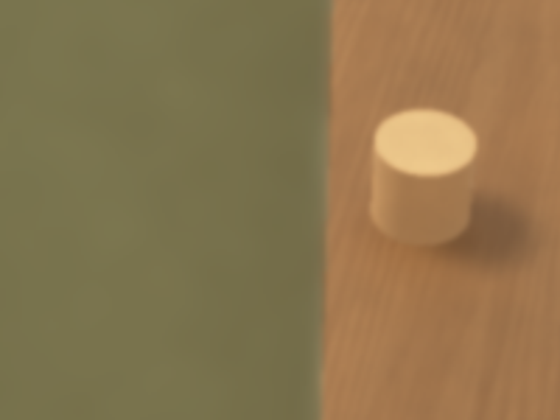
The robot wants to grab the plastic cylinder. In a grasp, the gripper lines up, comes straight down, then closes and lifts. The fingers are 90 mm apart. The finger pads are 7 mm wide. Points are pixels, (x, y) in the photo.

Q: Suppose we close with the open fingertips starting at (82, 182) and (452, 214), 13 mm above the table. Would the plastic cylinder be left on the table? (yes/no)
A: yes
